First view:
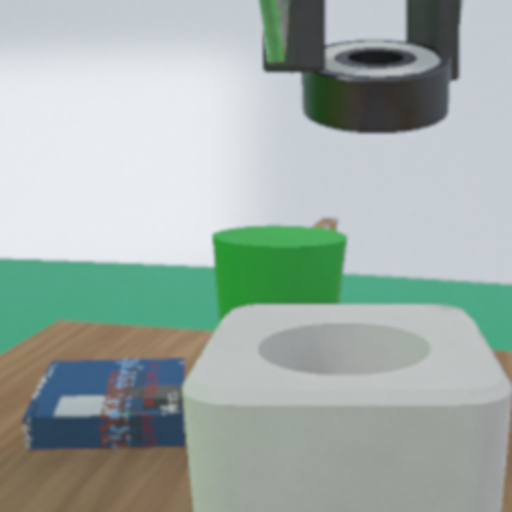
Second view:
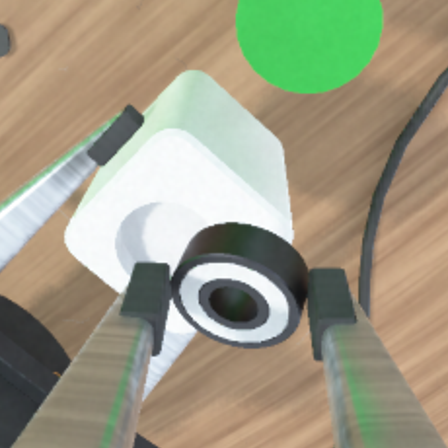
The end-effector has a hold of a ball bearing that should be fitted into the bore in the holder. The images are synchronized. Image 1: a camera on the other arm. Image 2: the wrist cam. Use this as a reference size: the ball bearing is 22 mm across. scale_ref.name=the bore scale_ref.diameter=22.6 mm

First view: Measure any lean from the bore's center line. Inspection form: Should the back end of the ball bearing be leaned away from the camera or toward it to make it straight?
The back end should be leaned 21° away from the camera.

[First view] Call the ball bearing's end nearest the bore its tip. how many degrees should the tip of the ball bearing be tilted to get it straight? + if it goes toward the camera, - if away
+21°

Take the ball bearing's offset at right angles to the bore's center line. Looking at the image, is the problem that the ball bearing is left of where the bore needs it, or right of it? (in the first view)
It's right of it.

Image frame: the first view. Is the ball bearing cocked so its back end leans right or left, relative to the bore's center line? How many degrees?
0°

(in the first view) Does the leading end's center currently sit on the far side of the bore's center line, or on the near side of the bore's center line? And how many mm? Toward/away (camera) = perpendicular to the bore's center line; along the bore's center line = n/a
far side, 21 mm

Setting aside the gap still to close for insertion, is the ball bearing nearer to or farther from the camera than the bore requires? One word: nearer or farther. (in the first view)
farther
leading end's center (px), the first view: [375, 107]
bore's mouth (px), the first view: [344, 346]
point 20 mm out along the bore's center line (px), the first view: [344, 191]
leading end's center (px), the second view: [246, 272]
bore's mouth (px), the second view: [165, 248]
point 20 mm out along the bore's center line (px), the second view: [154, 296]
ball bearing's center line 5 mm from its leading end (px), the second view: [238, 292]
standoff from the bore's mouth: 31 mm
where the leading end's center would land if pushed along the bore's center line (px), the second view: [247, 199]
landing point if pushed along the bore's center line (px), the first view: [374, 306]

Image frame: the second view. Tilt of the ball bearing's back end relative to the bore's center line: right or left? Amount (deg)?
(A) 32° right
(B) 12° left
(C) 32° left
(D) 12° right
B

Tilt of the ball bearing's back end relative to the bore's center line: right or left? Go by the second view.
left
